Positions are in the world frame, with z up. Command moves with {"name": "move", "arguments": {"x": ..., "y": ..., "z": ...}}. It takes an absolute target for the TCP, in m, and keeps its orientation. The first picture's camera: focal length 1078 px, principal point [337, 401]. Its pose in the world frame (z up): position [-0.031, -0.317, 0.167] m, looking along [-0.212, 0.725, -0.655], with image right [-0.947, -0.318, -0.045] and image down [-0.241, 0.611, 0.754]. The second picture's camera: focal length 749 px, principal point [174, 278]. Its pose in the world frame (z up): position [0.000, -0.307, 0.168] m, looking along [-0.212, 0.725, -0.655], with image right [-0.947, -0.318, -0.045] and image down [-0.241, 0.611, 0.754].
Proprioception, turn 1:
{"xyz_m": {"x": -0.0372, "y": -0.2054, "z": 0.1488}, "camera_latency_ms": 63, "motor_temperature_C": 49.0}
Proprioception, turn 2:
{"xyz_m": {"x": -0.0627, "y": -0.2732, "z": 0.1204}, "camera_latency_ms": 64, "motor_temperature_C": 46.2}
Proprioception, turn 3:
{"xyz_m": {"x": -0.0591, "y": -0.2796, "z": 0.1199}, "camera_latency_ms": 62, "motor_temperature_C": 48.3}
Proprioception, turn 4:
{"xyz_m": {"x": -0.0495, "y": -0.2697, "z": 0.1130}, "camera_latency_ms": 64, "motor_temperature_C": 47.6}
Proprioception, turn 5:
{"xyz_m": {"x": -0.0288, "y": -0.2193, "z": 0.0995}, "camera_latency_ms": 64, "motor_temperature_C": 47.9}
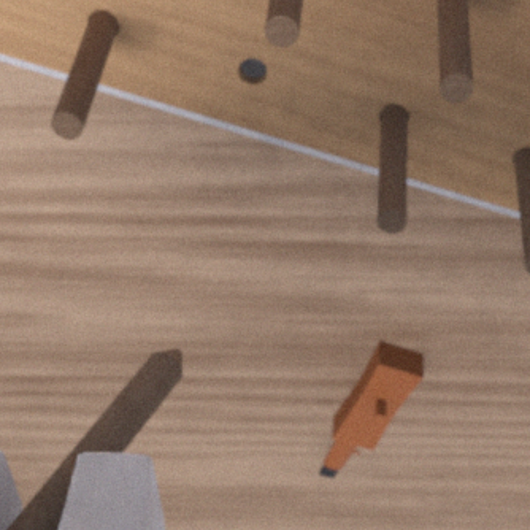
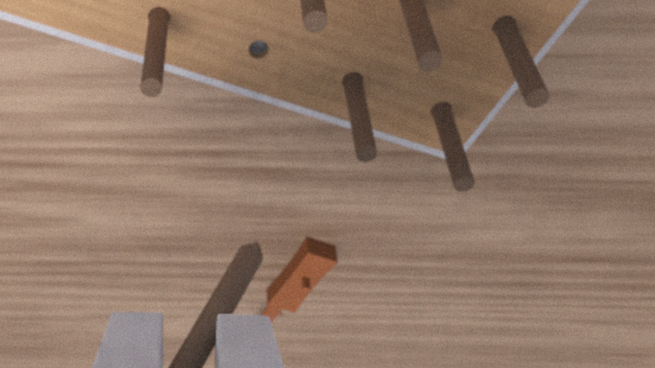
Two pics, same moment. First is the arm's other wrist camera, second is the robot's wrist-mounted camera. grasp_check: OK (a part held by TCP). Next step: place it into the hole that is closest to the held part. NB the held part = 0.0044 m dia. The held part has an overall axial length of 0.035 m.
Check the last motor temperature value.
47.9 C
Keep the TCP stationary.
{"name": "move", "arguments": {"x": -0.0288, "y": -0.2193, "z": 0.0995}}
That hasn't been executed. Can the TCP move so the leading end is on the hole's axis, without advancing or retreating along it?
{"name": "move", "arguments": {"x": -0.0320, "y": -0.2173, "z": 0.0995}}
